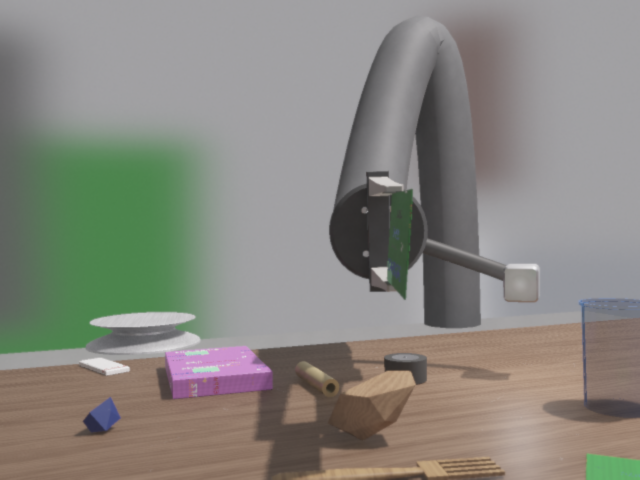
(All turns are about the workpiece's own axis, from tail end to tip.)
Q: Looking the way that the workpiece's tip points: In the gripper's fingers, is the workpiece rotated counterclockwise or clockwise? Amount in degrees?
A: 5.1 deg counterclockwise
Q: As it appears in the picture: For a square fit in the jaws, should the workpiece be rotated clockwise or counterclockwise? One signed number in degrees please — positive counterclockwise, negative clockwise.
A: 5.1
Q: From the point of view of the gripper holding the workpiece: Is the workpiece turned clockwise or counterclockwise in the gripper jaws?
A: Counterclockwise
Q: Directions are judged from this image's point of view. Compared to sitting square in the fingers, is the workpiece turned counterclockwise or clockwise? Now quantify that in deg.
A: 5.1 deg clockwise
